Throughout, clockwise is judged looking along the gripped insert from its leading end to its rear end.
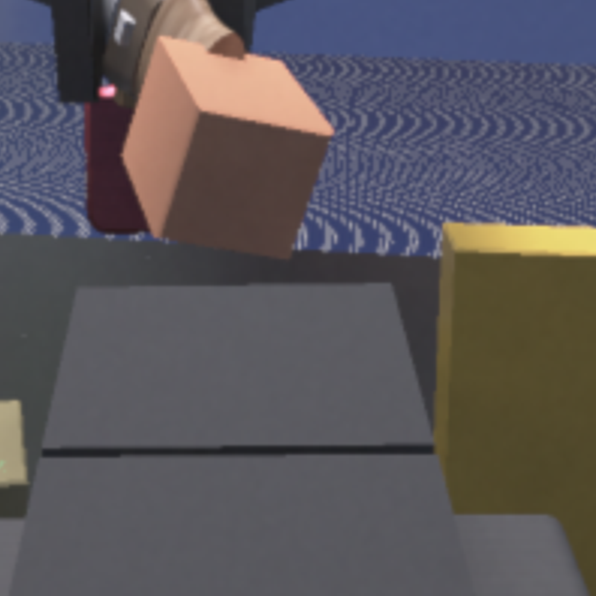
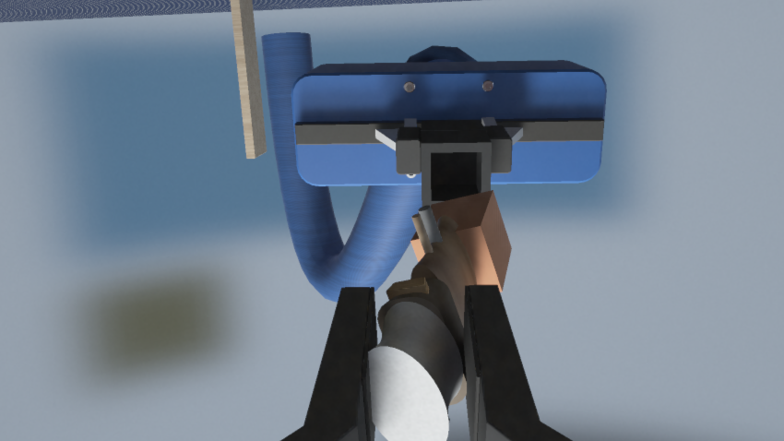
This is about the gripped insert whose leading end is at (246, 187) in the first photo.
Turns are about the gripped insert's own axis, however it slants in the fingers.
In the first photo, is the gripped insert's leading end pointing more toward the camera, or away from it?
toward
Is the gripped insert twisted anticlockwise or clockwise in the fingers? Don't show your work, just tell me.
clockwise
